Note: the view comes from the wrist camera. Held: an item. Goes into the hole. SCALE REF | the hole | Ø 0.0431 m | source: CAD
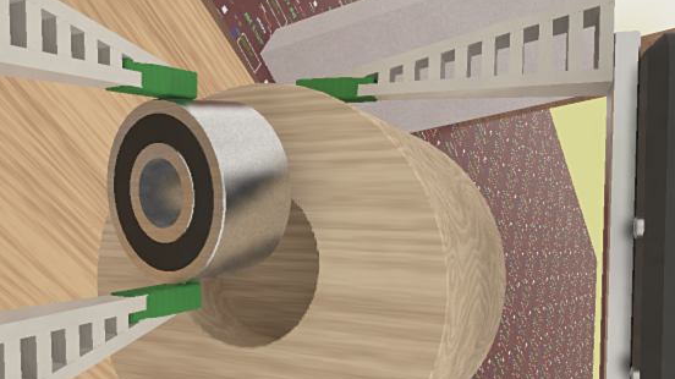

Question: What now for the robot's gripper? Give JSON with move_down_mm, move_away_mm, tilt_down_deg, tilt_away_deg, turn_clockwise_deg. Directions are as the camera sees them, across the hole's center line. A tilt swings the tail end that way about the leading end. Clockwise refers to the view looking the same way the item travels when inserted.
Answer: {"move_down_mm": 19.4, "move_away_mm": -1.8, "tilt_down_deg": -9, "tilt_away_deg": -14, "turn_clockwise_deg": 0}

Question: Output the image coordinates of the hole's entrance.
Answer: (242, 263)

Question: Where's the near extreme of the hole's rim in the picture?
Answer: (317, 270)

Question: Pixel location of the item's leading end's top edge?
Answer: (222, 101)

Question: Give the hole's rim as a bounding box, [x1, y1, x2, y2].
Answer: [175, 181, 317, 347]

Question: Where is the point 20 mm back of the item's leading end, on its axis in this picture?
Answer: (164, 192)

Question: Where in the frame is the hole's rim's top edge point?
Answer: (247, 180)

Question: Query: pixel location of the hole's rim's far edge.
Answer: (175, 257)

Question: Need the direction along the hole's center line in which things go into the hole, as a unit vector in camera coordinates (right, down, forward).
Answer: [0.48, 0.03, 0.88]

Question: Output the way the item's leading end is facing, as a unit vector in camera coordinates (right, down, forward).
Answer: [0.67, -0.11, 0.73]

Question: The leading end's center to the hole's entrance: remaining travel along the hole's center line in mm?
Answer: 6.7 mm

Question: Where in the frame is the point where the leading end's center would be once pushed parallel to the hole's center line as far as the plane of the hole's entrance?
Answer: (240, 189)

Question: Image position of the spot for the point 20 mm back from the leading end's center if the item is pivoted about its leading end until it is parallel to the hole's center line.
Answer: (179, 179)
